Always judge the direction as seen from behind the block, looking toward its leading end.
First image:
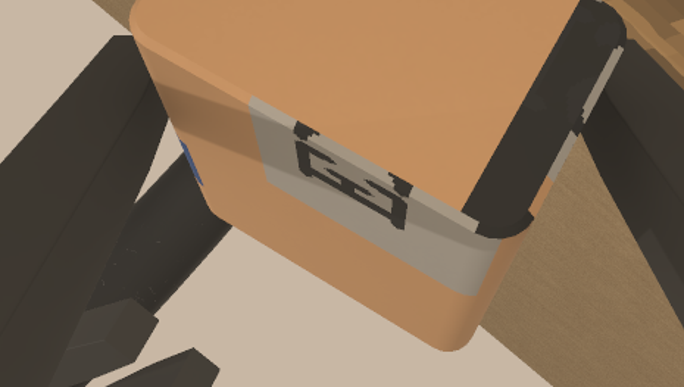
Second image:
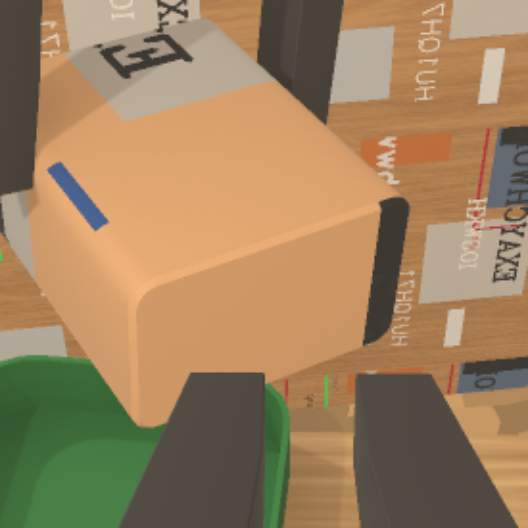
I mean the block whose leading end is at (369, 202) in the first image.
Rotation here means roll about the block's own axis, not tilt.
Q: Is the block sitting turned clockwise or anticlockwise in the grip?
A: clockwise

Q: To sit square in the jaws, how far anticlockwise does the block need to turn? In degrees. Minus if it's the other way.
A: 31
